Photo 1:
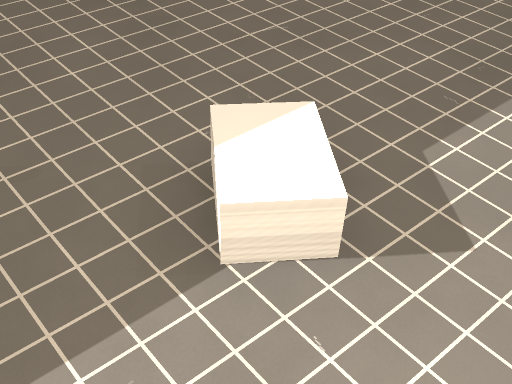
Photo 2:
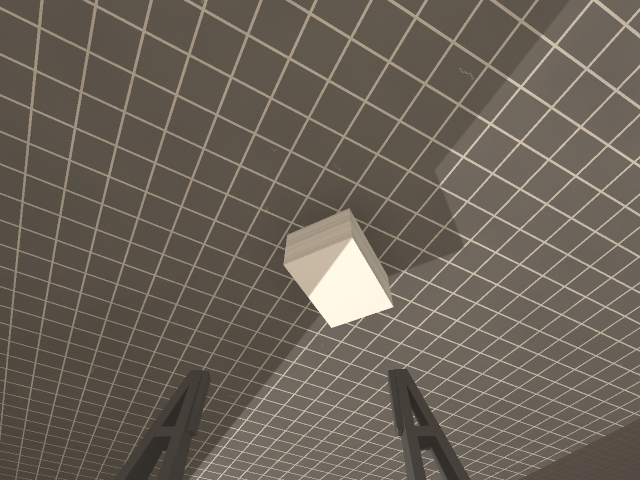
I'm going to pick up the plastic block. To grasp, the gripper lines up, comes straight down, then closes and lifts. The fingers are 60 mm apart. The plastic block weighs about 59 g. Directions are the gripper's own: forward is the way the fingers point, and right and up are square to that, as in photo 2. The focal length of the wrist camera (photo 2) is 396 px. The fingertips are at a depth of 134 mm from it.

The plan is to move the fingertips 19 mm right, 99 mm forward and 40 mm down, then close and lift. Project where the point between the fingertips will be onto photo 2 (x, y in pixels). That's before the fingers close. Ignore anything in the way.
(342, 268)

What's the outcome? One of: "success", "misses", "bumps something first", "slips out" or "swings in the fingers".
success
